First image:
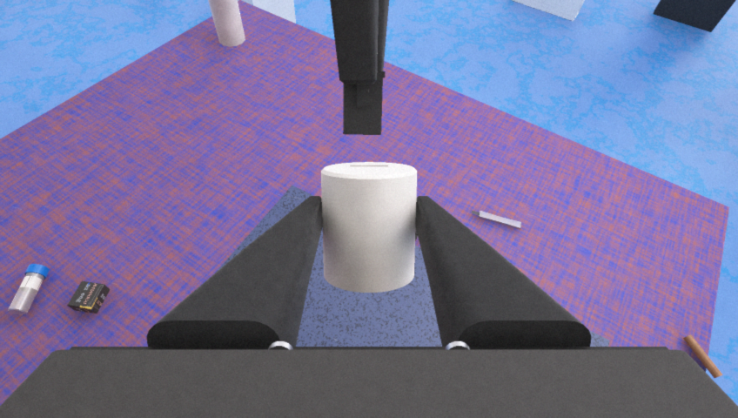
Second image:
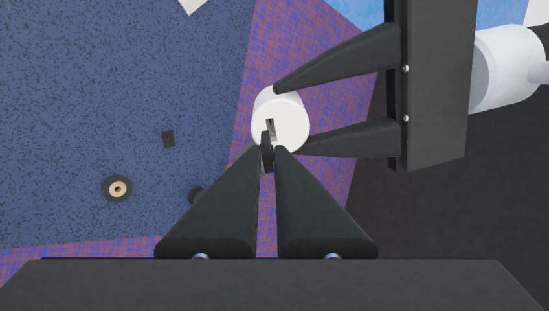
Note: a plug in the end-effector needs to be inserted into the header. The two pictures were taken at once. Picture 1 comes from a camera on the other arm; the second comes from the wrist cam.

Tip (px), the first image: (362, 134)
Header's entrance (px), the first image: (368, 165)
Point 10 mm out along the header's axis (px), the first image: (368, 140)
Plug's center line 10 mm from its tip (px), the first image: (362, 108)
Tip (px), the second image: (267, 142)
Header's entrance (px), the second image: (271, 130)
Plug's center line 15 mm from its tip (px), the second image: (267, 152)
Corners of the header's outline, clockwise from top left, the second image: (265, 119), (273, 117), (277, 141), (269, 142)
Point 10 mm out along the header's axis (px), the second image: (271, 136)
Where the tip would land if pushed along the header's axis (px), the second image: (267, 135)
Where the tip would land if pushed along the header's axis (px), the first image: (362, 164)
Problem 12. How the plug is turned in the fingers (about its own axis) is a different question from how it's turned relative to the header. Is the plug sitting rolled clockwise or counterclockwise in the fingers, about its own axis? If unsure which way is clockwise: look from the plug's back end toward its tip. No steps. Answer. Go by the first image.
Counterclockwise
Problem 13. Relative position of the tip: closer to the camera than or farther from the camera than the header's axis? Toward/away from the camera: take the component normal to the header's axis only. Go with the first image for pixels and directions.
Farther
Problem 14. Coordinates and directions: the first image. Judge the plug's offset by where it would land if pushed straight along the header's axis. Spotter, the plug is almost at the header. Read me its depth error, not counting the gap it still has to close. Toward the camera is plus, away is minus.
-3 mm
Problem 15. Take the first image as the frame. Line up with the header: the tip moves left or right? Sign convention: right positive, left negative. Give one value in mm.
+3
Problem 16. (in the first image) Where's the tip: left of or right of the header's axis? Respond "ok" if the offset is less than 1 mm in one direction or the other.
Left
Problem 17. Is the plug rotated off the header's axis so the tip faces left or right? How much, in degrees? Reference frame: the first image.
1.2 degrees left
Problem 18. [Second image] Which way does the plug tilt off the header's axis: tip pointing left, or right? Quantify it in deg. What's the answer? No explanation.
0.2 degrees left
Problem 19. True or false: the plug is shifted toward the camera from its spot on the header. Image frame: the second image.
False
